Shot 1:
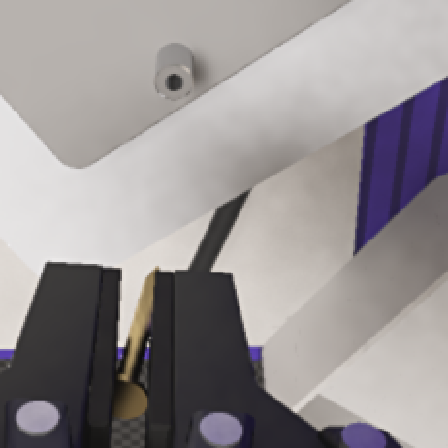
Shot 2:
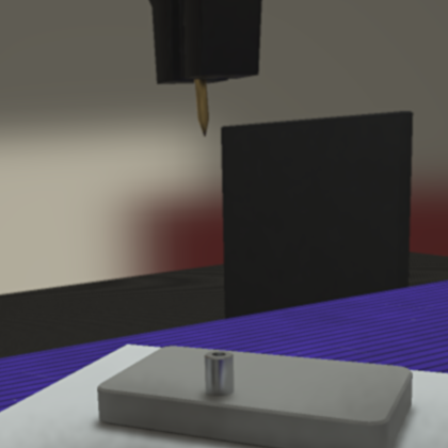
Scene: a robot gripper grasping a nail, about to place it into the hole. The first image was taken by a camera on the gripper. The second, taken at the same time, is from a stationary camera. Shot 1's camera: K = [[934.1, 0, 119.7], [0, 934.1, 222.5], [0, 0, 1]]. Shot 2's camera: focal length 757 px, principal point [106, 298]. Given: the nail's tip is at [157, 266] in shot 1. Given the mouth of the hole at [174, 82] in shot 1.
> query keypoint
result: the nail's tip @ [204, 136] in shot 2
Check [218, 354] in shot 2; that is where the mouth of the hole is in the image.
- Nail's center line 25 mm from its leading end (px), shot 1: [128, 374]
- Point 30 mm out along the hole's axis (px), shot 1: [171, 154]
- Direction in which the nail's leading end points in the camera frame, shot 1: [0.19, -0.54, 0.82]
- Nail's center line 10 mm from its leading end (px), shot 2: [201, 99]
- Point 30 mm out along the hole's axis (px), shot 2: [216, 251]
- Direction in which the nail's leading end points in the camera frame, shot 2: [0.09, 0.99, 0.07]
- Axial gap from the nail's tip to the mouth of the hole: 62 mm
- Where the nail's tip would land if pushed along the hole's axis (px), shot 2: [210, 354]
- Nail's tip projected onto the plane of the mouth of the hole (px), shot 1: [166, 90]
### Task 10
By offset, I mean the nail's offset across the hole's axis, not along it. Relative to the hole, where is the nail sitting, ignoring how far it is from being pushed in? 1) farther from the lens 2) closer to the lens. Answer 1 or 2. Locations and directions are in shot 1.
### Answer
1
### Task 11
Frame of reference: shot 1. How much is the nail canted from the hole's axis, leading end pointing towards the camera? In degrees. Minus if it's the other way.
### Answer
-1
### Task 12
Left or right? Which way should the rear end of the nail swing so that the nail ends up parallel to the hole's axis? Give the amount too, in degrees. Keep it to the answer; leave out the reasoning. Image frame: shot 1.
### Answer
Right, 7°
